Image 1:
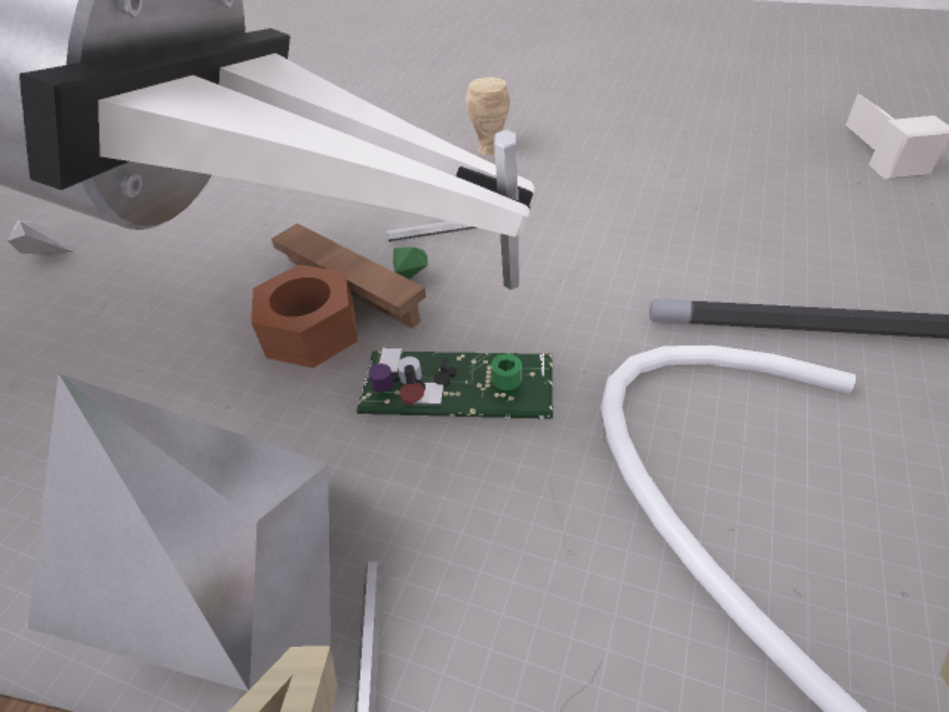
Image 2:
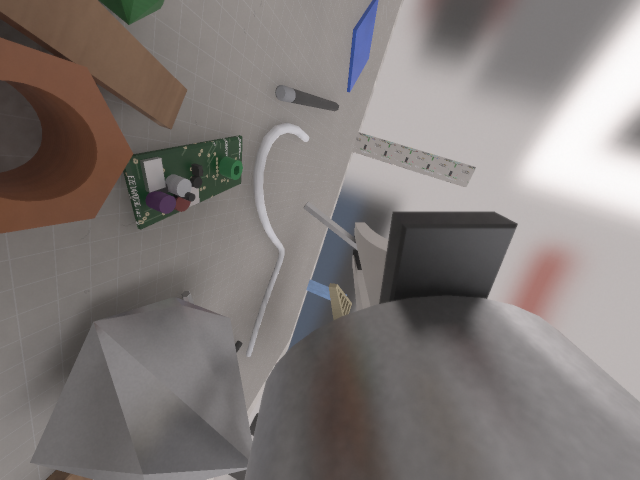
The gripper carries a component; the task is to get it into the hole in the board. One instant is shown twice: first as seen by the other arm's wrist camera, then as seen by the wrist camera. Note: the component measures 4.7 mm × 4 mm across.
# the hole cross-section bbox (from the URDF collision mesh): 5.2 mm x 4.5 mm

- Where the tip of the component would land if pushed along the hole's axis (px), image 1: (513, 378)
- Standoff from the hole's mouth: 37.4 mm
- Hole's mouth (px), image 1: (506, 364)
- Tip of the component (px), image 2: (305, 204)

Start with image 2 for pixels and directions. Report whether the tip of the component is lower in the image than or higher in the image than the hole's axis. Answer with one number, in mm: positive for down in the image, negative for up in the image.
4.3
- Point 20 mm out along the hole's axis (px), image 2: (273, 183)

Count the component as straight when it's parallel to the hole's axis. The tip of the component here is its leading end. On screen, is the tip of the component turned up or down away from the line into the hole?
up
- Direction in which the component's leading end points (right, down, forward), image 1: [0.07, 0.40, 0.91]
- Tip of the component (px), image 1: (511, 283)
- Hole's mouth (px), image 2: (236, 170)
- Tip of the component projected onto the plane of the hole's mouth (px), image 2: (239, 180)
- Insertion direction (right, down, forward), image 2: [-0.92, -0.36, 0.16]

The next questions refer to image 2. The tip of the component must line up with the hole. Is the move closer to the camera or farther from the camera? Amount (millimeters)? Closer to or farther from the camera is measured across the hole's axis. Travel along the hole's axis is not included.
Closer, 4.7 mm

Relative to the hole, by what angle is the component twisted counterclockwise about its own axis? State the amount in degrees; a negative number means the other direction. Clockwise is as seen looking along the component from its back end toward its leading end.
-3

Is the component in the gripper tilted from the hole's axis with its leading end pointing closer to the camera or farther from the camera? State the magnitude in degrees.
Closer, 9 degrees
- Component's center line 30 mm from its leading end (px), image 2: (353, 242)
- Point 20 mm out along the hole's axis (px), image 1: (505, 317)
